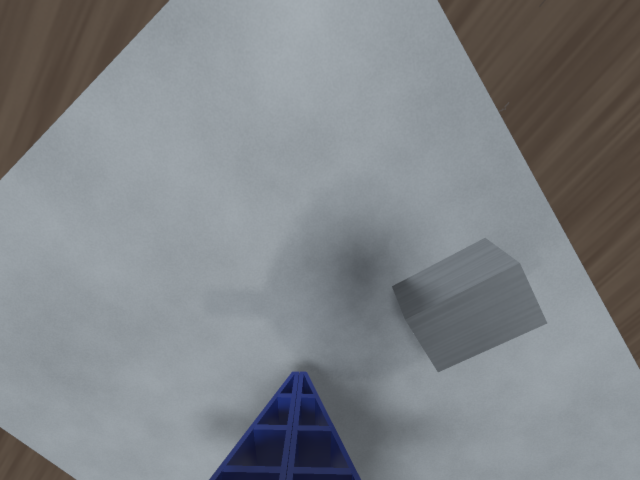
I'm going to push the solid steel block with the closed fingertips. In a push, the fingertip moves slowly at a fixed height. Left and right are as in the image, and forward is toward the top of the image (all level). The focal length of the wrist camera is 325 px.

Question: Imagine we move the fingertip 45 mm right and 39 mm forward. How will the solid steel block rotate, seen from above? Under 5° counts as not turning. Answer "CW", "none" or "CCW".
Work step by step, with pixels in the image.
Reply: The push goes from (299, 382) to (416, 302).
In the image, it goes mostly right.
The center of mass is at (462, 303).
The push's line passes above the center of mass.
Pushing right, above the center of mass, turns it clockwise.
Answer: CW
